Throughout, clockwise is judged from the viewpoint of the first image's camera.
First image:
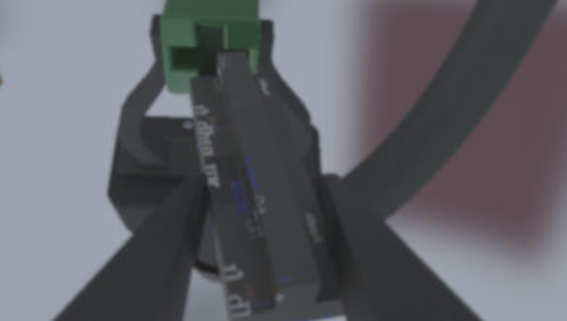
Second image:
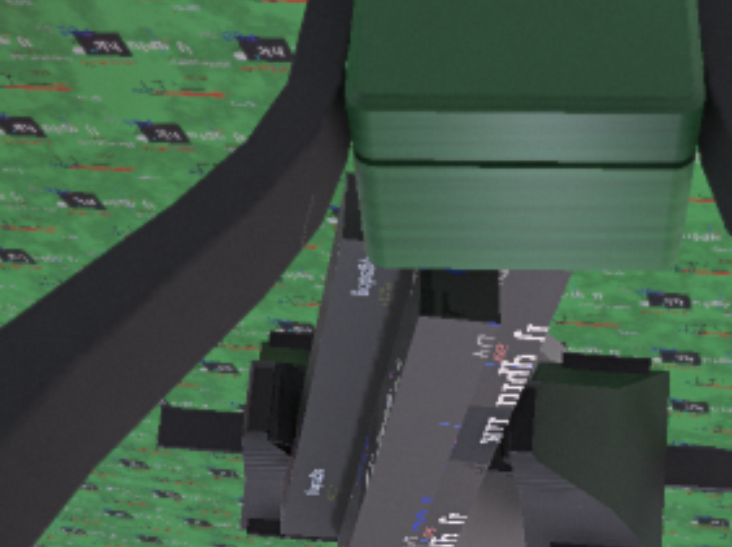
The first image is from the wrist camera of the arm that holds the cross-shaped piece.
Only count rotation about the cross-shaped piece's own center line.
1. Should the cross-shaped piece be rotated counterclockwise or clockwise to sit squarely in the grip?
counterclockwise
